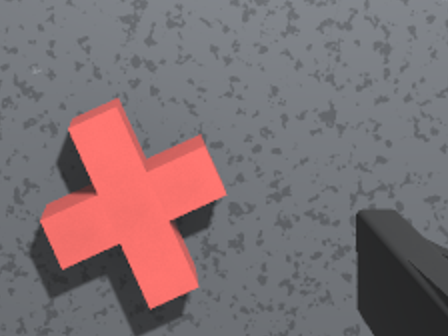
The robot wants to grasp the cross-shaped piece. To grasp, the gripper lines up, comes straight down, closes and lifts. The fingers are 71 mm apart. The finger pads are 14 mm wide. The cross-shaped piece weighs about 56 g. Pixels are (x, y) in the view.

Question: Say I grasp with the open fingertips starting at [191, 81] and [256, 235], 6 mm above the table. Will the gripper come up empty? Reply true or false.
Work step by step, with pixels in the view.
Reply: Way in: clear.
The fingers overlap it by 15 mm from their tips.
Width at the pads: 21 mm
Once gripped, the pads press on it head-on.
Weight: about 56 g
Center of mass: [133, 199], 36 mm horizontally from the middle of where it's gripped
The pads can hold that.
Answer: false
